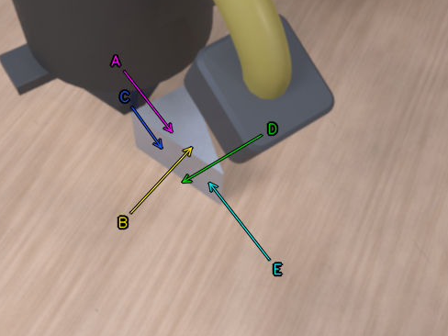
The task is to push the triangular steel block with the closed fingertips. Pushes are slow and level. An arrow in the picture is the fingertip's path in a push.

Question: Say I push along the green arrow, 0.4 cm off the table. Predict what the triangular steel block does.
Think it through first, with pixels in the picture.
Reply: The push goes from (261, 135) to (183, 182).
In the picture, it goes mostly left.
The center of mass is at (181, 139). Projected to the push's height, it's at (181, 150).
The push's line passes below the center of mass.
Pushing left, below the center of mass, turns it clockwise.
Answer: It slides, and turns clockwise by about 60° (seen from above).
